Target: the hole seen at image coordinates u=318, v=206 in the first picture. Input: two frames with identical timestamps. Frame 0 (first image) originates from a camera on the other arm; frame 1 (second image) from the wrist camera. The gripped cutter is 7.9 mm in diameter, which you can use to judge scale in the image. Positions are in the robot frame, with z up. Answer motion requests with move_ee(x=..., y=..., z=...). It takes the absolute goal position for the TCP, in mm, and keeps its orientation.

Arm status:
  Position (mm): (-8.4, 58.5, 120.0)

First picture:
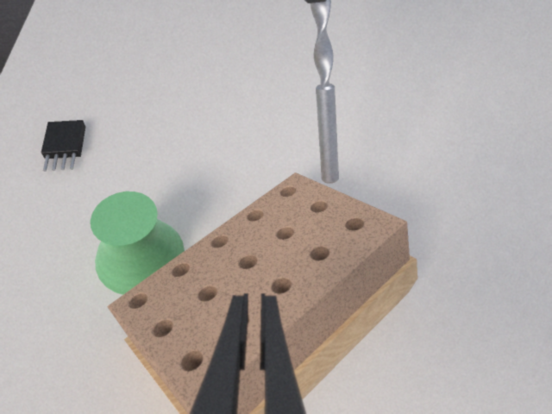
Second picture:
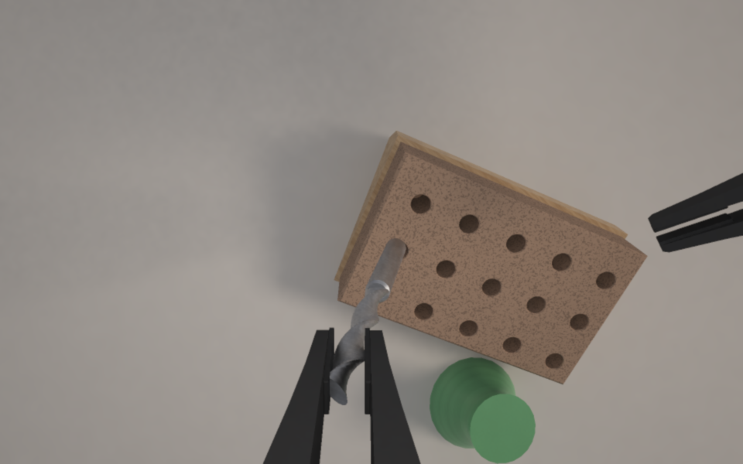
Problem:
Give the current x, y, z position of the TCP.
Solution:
(-8.4, 58.5, 120.0)

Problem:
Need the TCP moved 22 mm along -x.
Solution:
move_ee(x=-30.4, y=58.5, z=120.0)
